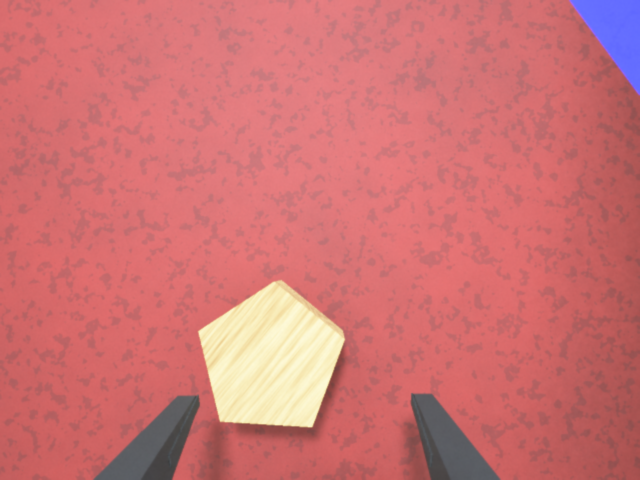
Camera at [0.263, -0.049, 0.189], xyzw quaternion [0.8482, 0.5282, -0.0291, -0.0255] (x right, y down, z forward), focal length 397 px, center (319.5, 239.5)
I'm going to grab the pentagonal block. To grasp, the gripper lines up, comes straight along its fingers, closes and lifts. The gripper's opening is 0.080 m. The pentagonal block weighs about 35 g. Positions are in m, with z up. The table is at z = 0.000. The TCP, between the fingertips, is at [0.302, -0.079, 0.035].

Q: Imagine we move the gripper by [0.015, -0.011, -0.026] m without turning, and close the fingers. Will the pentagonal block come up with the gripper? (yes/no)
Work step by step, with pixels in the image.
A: Open fingertips: [211, 423] and [392, 422]
Their height above the table: 0.009 m
Way in: clear.
Between the pads: nothing. They close 0.002 m to the side of it.
Answer: no
